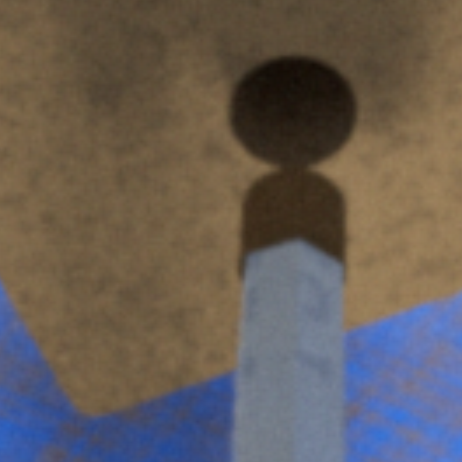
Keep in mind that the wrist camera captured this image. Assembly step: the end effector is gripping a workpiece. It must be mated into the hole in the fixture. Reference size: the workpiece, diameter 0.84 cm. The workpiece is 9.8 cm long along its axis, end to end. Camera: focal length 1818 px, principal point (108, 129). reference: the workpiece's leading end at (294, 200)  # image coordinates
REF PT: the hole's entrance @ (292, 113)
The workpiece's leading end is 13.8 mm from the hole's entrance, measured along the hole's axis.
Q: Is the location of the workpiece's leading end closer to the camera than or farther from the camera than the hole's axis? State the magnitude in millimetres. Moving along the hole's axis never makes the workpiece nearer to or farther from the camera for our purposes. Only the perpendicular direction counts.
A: farther, 0.6 mm
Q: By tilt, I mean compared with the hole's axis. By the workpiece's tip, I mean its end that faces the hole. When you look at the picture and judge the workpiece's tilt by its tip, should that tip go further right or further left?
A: The tip should go further left.
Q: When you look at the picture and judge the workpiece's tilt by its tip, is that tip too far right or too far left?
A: The tip is too far right.
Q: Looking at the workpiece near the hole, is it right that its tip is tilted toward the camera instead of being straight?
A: Yes
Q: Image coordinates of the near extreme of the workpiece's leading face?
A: (292, 169)
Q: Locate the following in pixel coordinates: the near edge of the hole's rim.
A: (289, 55)
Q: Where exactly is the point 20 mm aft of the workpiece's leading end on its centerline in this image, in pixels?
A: (289, 373)
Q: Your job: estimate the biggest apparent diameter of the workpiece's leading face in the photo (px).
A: 79 px
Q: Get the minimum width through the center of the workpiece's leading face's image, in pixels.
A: 61 px
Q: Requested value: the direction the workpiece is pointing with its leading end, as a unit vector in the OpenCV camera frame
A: [0.10, -0.60, 0.80]
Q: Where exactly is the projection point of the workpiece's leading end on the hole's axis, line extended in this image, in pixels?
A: (297, 193)
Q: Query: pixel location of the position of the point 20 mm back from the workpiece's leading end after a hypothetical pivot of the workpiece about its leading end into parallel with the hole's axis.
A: (301, 344)
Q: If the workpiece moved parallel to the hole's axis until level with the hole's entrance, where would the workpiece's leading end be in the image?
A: (290, 119)
